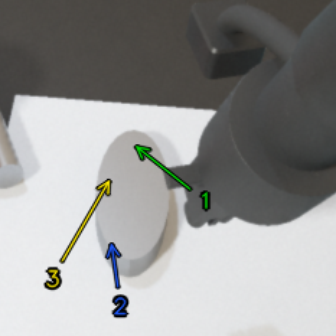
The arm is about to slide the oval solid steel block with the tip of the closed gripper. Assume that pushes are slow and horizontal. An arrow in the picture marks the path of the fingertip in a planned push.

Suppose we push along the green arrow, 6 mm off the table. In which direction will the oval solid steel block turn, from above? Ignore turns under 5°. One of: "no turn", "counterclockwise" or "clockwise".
counterclockwise
